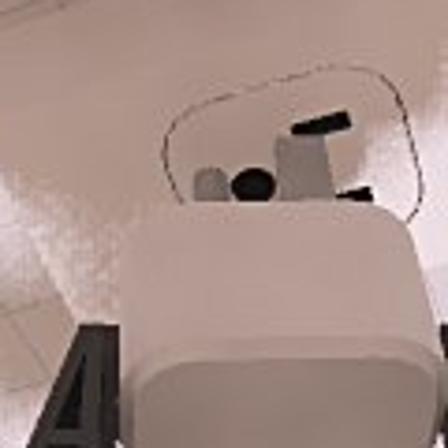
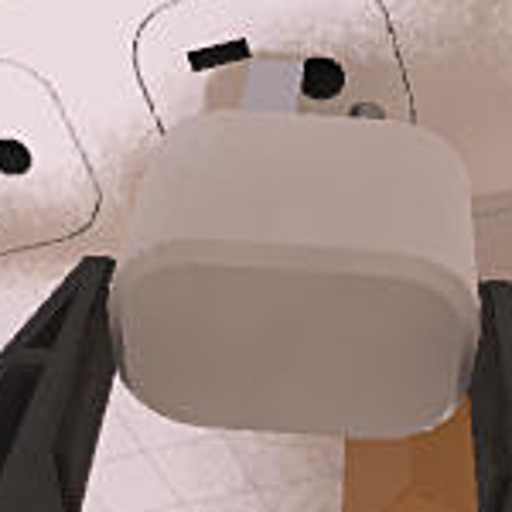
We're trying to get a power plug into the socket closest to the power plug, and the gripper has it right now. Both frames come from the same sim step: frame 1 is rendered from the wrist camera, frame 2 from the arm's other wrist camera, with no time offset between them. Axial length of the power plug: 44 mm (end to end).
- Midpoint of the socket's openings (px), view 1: (296, 174)
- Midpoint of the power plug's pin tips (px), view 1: (255, 179)
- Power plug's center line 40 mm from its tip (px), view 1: (282, 404)
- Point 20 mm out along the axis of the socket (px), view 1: (312, 272)
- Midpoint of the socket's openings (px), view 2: (274, 89)
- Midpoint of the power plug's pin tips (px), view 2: (318, 112)
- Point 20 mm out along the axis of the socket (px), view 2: (257, 178)
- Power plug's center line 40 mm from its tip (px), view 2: (293, 330)
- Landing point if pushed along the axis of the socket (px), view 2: (319, 101)
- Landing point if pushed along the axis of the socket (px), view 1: (253, 166)
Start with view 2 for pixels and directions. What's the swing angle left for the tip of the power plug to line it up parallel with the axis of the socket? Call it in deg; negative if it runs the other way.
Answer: 0
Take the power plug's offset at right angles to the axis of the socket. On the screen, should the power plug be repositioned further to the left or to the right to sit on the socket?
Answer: It should be repositioned further to the left.
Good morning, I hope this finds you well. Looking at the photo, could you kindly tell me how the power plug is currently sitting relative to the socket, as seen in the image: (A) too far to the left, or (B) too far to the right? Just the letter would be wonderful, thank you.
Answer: B
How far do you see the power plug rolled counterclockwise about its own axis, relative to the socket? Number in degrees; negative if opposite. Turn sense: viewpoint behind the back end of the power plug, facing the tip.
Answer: -19
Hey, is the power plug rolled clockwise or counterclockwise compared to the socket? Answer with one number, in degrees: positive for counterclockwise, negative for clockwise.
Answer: -19
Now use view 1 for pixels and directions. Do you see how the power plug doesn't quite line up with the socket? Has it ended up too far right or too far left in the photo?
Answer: It's ended up too far left.
